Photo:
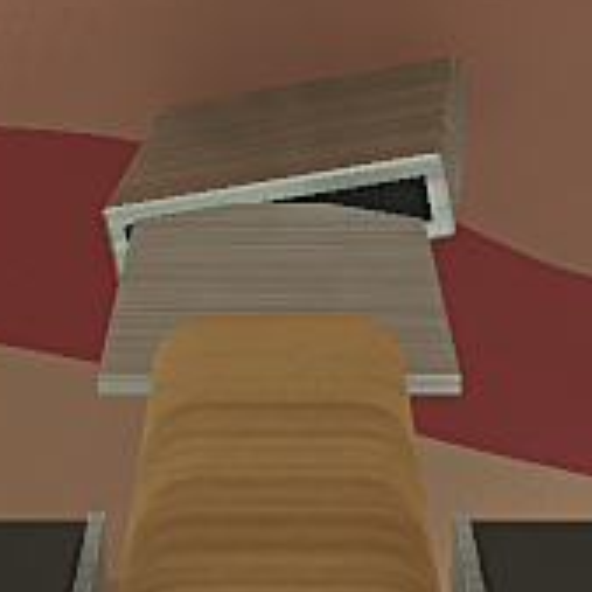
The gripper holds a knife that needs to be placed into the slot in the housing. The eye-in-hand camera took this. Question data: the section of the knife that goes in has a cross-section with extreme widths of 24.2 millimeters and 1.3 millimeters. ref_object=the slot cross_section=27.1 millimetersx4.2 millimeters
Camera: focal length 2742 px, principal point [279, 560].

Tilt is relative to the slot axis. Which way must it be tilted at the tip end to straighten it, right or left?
right

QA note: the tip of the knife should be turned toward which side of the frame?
Right

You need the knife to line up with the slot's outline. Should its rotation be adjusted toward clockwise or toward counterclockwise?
It should be adjusted toward counterclockwise.

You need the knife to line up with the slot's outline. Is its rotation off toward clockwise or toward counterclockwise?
It's off toward clockwise.

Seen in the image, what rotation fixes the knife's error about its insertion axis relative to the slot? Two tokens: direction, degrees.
anticlockwise 11

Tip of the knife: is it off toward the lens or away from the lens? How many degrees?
Away from the lens, 5°

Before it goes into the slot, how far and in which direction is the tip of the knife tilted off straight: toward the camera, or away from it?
5° away from the camera

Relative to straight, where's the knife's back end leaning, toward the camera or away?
It's leaning toward the camera.

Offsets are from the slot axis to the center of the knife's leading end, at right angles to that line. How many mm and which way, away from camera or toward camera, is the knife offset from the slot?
3 mm toward the camera.

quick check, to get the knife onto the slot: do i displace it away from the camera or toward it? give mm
away from the camera, 3 mm
